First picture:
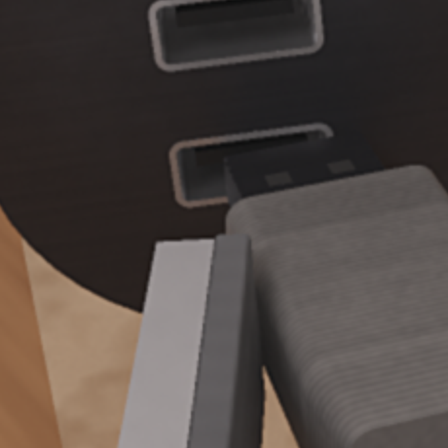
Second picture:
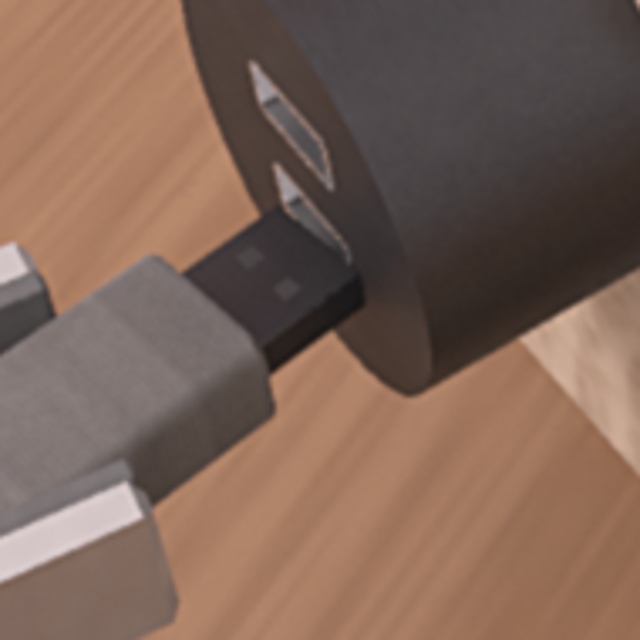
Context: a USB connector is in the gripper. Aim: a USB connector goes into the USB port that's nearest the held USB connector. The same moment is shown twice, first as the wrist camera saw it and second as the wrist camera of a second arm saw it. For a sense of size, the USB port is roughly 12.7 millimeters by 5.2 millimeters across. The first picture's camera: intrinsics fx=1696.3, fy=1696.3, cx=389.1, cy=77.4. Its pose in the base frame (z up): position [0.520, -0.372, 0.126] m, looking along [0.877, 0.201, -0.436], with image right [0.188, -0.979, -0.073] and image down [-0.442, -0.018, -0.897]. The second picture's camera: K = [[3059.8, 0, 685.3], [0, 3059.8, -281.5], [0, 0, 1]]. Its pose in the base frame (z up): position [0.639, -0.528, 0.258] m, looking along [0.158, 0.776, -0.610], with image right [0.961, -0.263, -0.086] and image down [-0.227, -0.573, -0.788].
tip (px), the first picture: [294, 165]
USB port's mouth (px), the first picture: [254, 165]
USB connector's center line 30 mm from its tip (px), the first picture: [403, 359]
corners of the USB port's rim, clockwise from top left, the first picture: [175, 148], [325, 128], [331, 182], [183, 202]
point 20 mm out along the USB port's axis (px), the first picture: [274, 291]
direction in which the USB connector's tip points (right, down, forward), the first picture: [-0.30, -0.40, 0.87]
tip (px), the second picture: [322, 253]
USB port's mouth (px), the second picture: [315, 226]
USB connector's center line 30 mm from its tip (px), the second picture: [44, 455]
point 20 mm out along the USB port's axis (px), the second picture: [115, 334]
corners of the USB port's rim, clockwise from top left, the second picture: [276, 166], [345, 247], [354, 288], [286, 205]
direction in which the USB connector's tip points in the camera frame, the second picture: [0.72, -0.48, 0.51]
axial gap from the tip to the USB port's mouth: 1 mm
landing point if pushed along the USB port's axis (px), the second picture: [333, 247]
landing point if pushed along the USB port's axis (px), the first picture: [293, 159]
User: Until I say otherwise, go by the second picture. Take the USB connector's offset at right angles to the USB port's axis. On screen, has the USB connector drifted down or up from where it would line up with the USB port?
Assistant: Down
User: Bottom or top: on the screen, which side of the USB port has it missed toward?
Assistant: bottom
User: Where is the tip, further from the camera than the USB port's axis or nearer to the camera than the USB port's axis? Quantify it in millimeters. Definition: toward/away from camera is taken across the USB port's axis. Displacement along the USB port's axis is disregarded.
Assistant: nearer, 2 mm
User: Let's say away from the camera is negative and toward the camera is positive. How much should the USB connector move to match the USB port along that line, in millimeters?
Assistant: -2 mm
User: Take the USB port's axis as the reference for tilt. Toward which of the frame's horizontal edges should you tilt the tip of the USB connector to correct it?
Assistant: Toward the bottom edge
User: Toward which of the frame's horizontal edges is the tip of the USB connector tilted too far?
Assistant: Toward the top edge
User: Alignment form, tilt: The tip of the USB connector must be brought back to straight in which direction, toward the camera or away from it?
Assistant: The tip must be brought back 6° toward the camera.
